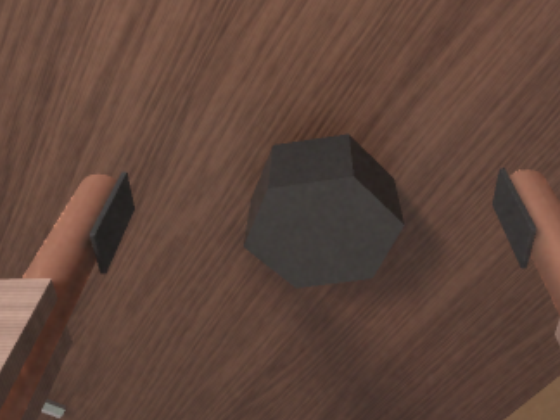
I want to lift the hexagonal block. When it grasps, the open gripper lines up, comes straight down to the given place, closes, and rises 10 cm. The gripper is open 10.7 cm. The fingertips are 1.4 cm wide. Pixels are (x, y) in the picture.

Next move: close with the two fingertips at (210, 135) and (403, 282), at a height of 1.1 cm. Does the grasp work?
Yes
